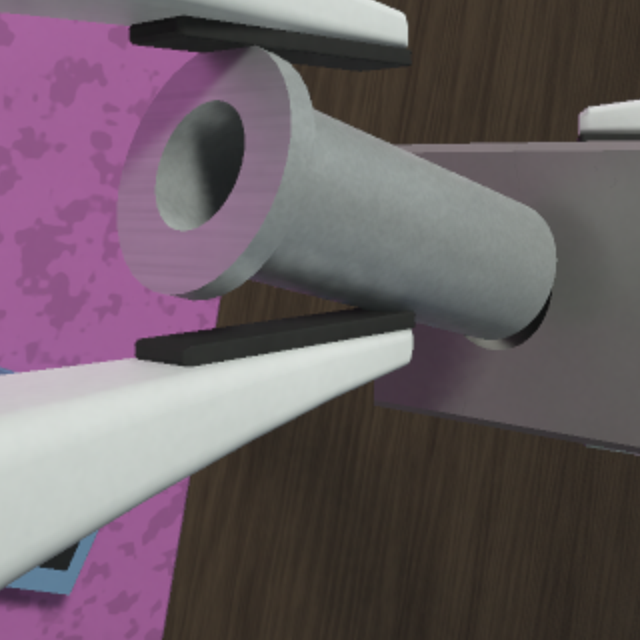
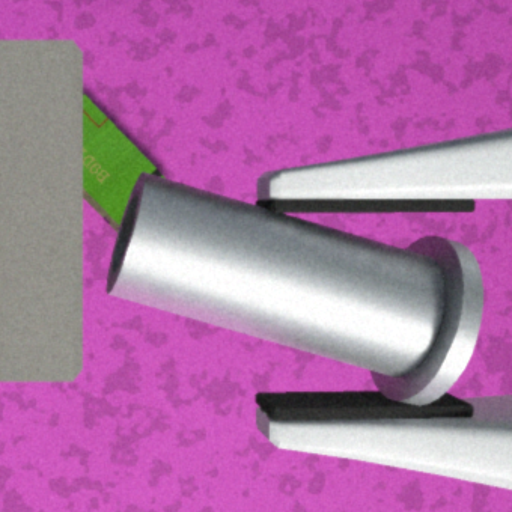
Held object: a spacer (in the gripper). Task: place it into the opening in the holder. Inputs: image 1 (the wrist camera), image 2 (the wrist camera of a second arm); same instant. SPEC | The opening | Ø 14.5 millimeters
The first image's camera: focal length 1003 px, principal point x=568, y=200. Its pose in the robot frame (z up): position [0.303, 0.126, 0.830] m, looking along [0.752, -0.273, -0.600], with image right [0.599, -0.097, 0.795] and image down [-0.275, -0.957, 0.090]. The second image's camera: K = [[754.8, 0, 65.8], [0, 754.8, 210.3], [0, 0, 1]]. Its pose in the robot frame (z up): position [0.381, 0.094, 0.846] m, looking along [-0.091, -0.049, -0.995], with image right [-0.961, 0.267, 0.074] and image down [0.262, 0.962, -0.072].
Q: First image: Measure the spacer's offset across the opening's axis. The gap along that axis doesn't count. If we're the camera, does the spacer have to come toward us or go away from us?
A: away from us
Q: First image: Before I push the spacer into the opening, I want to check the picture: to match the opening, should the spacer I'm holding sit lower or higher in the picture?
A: lower
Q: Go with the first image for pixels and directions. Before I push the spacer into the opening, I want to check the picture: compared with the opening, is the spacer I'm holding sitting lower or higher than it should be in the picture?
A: higher
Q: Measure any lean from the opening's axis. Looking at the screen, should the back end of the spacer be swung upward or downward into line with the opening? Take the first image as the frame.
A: downward
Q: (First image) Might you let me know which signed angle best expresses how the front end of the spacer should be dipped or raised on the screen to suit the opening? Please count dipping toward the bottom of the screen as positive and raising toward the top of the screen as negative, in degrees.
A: -16.3°
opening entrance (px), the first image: x=493, y=278
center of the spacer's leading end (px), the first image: x=498, y=270
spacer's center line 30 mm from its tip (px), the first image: x=241, y=179
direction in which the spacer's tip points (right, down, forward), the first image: [0.55, 0.27, 0.79]
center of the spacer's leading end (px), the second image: x=124, y=232
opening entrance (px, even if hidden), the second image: x=76, y=218
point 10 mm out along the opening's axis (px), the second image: x=167, y=218
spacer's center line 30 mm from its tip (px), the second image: x=396, y=312
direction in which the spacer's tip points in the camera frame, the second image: [-0.96, -0.28, -0.03]
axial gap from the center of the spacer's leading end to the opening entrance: 0.0049 m
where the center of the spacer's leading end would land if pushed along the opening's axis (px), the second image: x=77, y=232
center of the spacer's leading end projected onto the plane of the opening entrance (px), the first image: x=528, y=266
